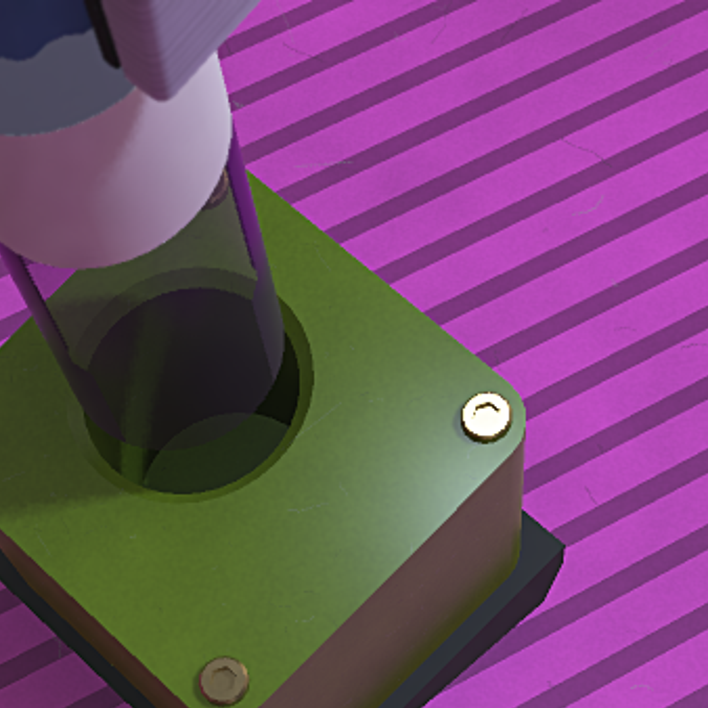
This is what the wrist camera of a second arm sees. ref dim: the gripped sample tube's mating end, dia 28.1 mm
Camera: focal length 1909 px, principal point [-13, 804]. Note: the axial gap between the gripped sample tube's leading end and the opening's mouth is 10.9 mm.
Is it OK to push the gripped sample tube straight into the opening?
Yes. It's lined up and straight, so push it straight in.
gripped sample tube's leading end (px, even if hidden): [175, 349]
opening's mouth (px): [187, 384]
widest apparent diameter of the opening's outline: 224 px
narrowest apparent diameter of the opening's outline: 201 px
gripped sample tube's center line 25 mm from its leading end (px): [141, 261]
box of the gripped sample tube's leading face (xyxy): [80, 258, 273, 442]
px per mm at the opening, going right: 7.6
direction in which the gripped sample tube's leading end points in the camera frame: [0.25, 0.19, 0.95]
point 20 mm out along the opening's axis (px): [163, 320]
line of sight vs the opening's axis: 25°
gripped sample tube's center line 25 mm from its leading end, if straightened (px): [141, 261]
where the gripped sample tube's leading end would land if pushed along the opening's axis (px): [188, 383]
